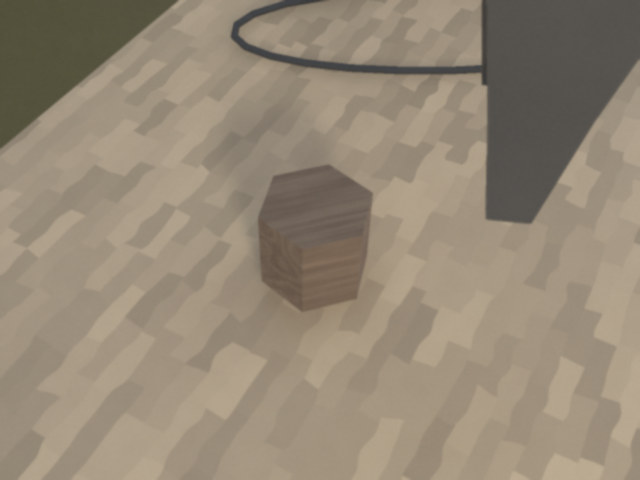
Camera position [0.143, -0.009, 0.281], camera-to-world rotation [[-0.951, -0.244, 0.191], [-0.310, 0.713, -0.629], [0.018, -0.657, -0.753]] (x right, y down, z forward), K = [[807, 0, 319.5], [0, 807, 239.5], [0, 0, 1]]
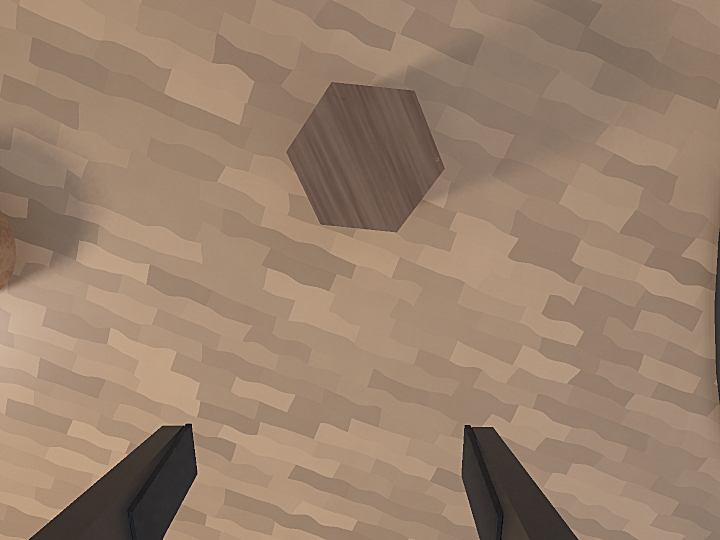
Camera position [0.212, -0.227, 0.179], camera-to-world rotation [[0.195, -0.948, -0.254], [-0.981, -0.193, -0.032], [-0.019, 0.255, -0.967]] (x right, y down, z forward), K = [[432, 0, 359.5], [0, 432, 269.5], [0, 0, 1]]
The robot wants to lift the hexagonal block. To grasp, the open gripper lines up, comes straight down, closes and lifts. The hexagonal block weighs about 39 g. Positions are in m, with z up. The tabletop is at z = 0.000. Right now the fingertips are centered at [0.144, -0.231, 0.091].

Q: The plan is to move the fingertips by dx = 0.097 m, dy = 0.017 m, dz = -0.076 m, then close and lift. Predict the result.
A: A finger catches its edge, and pushes it aside.

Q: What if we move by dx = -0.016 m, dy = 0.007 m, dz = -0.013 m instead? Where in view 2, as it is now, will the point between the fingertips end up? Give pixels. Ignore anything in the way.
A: [297, 463]

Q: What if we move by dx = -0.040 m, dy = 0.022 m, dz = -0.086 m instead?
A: [281, 390]
